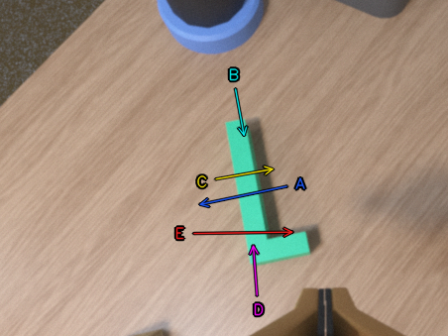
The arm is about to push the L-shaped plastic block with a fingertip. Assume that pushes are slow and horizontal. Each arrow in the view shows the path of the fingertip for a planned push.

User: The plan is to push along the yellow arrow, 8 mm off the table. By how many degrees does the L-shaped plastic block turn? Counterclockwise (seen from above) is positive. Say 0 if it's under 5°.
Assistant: -39

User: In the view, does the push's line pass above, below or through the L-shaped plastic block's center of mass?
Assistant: Above it

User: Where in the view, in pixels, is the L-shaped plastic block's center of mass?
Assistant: [258, 203]
